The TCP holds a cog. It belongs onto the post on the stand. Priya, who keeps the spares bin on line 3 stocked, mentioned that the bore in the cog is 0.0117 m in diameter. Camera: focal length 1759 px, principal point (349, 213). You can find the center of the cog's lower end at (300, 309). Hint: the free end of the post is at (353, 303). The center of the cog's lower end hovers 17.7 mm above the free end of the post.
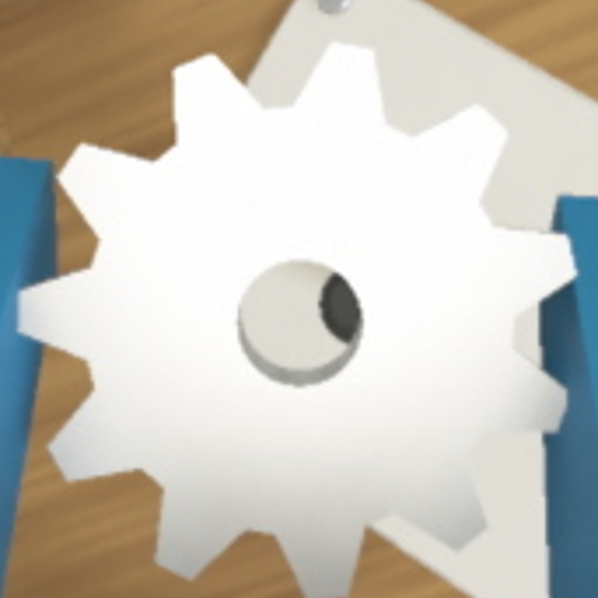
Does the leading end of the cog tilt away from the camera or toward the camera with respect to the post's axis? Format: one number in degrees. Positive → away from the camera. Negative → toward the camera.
19.8
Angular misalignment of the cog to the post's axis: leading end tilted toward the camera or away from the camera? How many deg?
Away, 19.8 degrees
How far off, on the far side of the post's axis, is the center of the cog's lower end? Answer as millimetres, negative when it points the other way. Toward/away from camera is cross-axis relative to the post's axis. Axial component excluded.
0
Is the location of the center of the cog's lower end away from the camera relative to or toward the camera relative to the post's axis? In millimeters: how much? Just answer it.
0 mm
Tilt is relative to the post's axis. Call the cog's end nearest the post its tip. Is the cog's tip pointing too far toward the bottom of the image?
No
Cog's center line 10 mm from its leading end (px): (300, 319)
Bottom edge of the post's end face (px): (350, 327)
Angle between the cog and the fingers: 40.2 degrees
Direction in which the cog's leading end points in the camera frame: [-0.02, -0.03, 1.00]
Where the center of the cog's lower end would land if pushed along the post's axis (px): (355, 315)
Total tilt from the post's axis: 20.3 degrees
